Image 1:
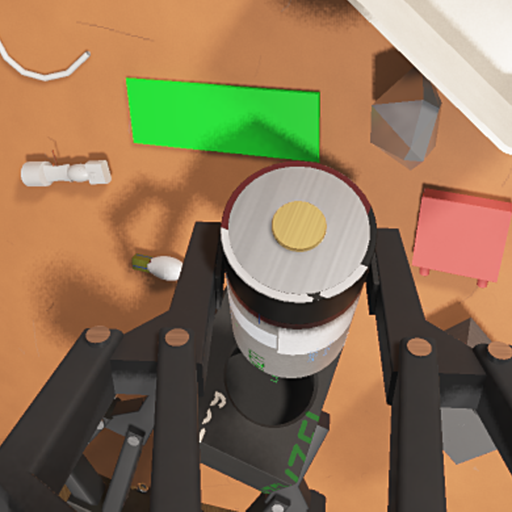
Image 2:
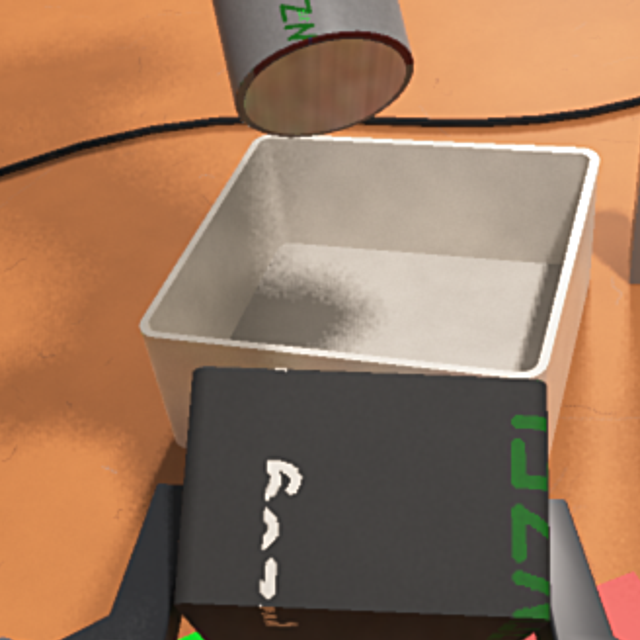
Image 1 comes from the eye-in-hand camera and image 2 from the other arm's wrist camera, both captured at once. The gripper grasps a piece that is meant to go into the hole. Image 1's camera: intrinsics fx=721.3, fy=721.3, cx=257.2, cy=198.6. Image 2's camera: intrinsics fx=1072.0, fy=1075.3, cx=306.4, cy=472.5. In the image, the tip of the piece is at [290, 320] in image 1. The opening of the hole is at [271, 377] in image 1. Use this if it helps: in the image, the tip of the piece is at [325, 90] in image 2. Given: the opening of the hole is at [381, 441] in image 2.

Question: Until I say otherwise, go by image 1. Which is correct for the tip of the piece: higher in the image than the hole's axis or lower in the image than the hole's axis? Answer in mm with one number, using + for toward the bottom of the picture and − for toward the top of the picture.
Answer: -1

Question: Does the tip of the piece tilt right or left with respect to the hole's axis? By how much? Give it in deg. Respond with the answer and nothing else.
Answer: Right, 15 deg

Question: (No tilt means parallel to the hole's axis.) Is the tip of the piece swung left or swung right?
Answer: It's swung right.

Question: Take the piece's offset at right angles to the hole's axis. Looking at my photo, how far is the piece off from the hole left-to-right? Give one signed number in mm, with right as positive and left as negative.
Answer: -13 mm
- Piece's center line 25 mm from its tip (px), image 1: [293, 289]
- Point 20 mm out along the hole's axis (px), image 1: [287, 363]
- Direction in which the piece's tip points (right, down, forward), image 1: [0.01, 0.47, 0.88]
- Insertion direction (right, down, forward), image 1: [-0.25, 0.44, 0.86]
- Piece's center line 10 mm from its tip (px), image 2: [313, 40]
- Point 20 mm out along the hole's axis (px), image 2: [384, 330]
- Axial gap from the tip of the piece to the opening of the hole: 64 mm
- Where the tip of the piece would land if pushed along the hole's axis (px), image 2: [309, 430]
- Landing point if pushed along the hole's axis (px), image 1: [238, 373]

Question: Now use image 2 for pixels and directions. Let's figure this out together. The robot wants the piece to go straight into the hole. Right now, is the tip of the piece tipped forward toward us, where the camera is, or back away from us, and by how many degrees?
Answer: Back away from us, 5 degrees.

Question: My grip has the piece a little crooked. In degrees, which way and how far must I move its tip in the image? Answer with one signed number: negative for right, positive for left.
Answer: 14°

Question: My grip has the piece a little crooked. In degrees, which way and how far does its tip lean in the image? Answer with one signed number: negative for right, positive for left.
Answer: -14°
